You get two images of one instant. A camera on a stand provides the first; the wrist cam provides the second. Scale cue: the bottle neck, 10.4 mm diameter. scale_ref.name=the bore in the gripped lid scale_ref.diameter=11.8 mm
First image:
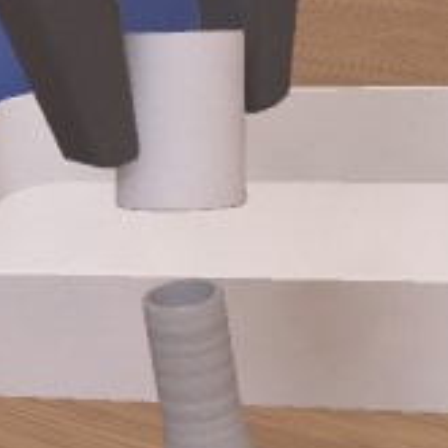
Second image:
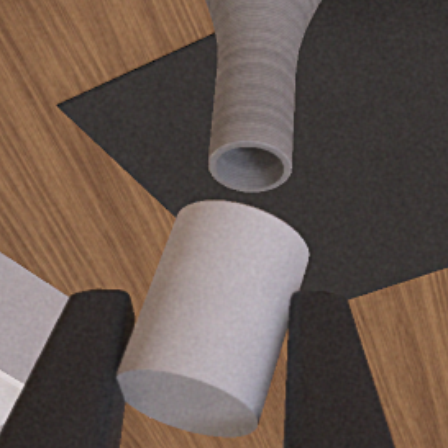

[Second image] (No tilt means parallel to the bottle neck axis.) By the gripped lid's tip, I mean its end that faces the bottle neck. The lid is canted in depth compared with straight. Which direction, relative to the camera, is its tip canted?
Toward the camera
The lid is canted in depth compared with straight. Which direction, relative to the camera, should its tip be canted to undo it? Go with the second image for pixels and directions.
Away from the camera
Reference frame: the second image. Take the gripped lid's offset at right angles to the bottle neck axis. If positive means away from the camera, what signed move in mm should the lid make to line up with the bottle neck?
+2.8 mm
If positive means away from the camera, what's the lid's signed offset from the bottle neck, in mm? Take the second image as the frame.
-2.8 mm
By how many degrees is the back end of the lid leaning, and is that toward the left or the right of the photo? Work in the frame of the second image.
13°, toward the left.
